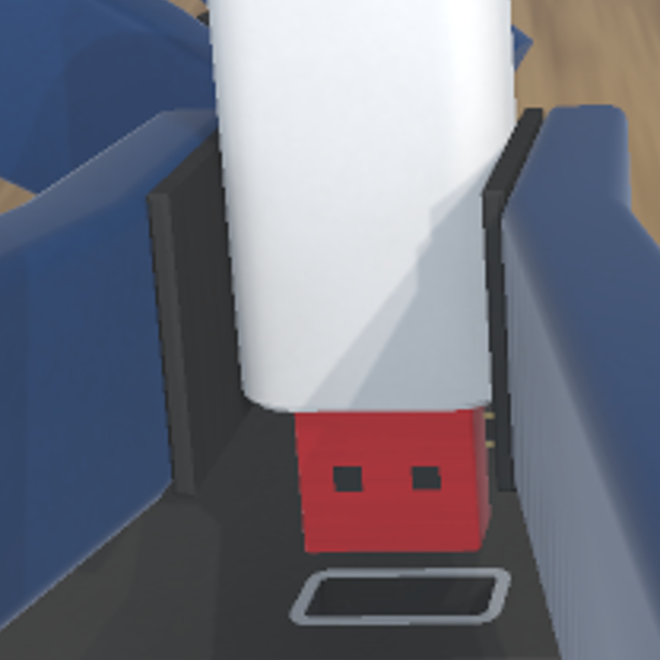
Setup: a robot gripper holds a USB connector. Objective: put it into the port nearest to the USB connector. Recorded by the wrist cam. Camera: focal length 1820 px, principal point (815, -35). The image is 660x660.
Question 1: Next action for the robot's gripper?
It's lined up and straight, so slide it straight in.

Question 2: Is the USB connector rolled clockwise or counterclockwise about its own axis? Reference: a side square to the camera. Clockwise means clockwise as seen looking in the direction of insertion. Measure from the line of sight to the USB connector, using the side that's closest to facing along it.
clockwise
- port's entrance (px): (402, 596)
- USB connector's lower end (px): (399, 536)
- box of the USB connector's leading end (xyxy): [304, 518, 491, 555]
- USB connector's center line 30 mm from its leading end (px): (371, 126)
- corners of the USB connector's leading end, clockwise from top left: (321, 519), (491, 518), (480, 553), (304, 555)
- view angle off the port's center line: 59.6 deg
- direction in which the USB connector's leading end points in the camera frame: [0.01, 0.97, 0.24]
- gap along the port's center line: 4.5 mm
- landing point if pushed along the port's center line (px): (403, 594)
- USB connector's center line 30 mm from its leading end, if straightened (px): (373, 122)
